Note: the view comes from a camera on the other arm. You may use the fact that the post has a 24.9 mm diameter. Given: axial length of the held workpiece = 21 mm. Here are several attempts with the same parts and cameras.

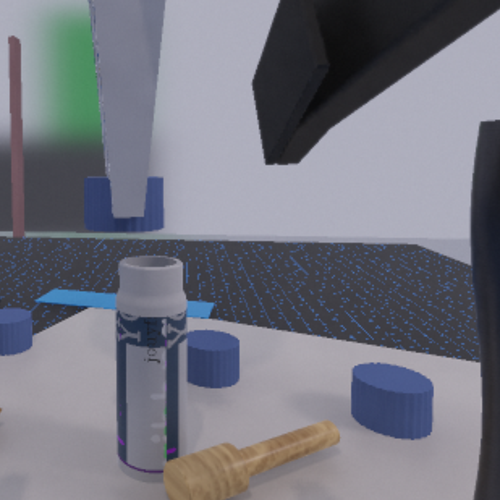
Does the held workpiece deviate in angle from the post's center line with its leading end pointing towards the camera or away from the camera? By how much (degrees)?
towards, 2°
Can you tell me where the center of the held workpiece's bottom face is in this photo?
[124, 227]
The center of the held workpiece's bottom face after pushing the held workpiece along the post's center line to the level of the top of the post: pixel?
[124, 258]

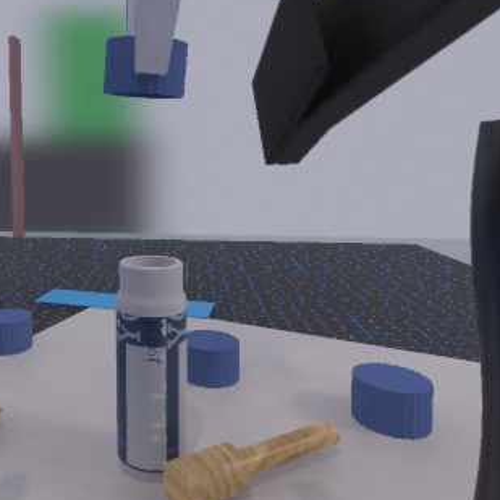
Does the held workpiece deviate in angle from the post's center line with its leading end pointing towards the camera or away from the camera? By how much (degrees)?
away, 3°
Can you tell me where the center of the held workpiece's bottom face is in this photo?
[143, 95]
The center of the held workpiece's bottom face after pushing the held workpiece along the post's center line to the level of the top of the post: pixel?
[144, 257]

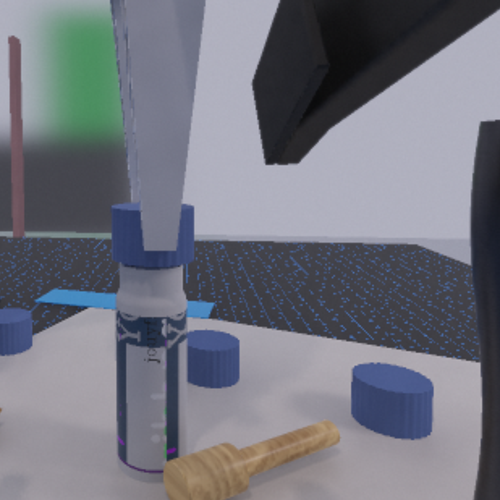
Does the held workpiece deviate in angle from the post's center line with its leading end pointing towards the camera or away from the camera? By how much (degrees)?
0°
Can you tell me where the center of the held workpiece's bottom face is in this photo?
[152, 257]
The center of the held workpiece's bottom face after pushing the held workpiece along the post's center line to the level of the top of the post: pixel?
[152, 261]

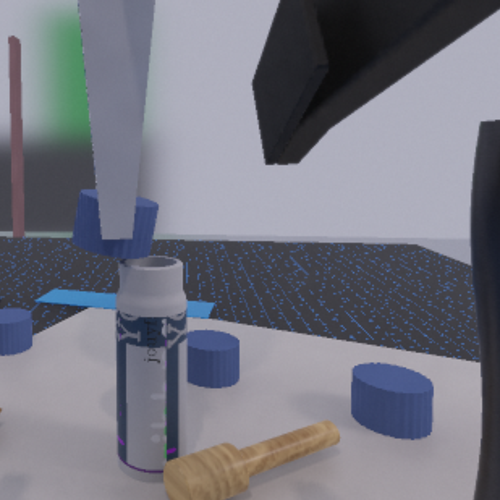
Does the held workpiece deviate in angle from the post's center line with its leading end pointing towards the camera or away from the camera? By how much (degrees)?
away, 3°
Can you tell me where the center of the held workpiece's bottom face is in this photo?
[110, 246]
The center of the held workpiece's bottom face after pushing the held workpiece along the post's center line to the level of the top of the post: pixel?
[110, 258]

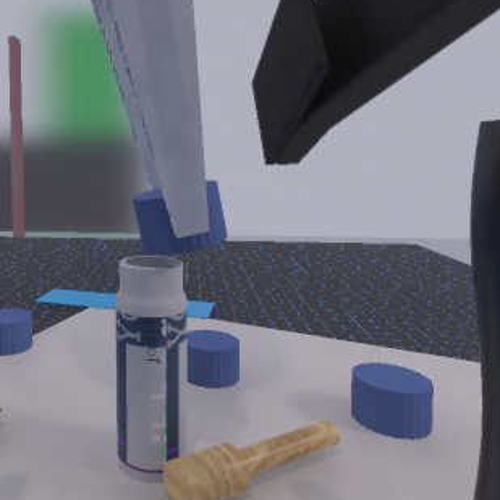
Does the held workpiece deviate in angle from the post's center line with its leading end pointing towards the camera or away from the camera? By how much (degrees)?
away, 4°
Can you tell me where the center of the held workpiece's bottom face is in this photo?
[184, 241]
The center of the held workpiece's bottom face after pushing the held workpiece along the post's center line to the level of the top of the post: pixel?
[184, 264]

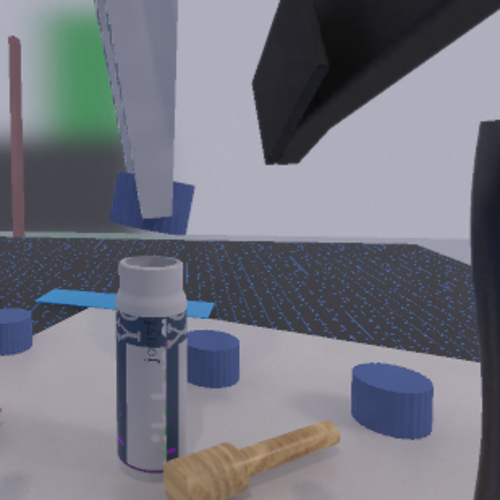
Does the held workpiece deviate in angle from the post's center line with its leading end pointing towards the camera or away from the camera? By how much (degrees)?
towards, 3°
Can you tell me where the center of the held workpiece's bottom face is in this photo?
[147, 227]
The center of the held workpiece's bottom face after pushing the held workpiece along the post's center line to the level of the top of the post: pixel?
[147, 255]

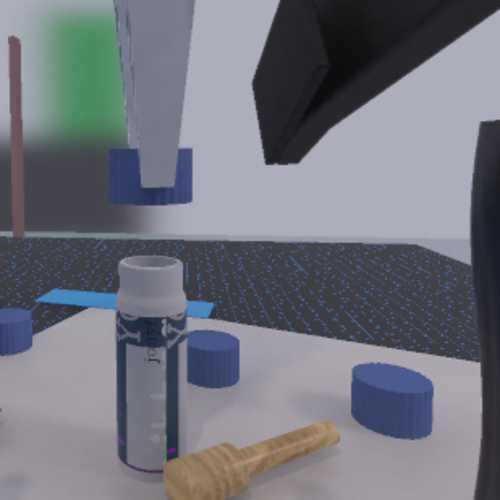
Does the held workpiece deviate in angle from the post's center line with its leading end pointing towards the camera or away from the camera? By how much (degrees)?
0°
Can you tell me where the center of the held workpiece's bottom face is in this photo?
[150, 201]
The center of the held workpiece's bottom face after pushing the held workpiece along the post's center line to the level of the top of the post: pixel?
[150, 261]

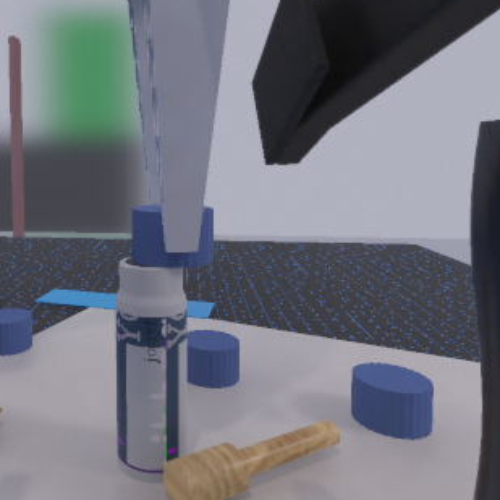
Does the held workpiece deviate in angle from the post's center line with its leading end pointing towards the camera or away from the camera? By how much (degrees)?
0°
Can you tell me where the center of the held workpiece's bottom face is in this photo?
[172, 259]
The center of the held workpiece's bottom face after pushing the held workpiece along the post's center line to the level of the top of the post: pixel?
[172, 259]
